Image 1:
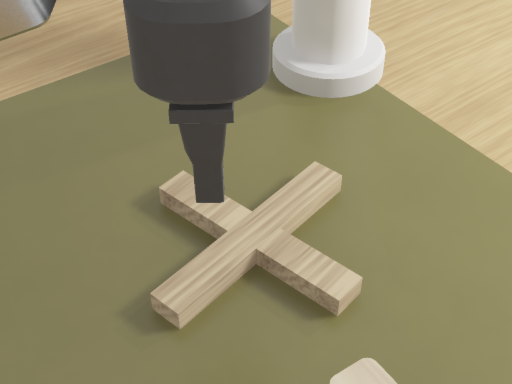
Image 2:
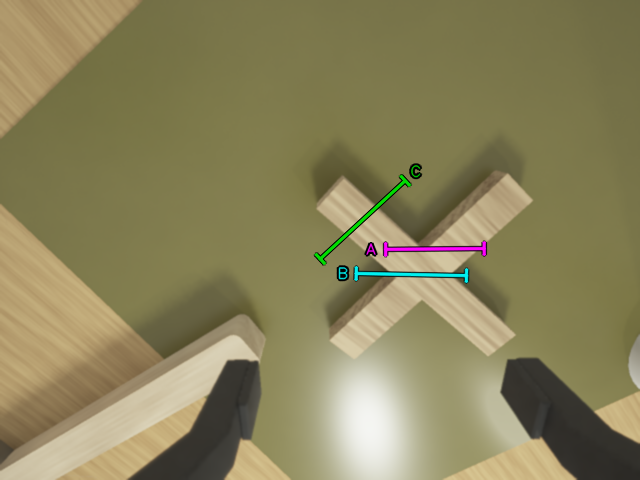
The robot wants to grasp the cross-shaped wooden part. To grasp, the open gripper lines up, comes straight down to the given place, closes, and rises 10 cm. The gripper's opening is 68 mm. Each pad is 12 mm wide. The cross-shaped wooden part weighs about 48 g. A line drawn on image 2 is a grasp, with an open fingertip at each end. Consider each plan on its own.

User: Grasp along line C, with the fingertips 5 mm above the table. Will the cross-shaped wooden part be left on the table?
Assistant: No.

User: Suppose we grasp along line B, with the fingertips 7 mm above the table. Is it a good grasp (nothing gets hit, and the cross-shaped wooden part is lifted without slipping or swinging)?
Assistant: Yes.
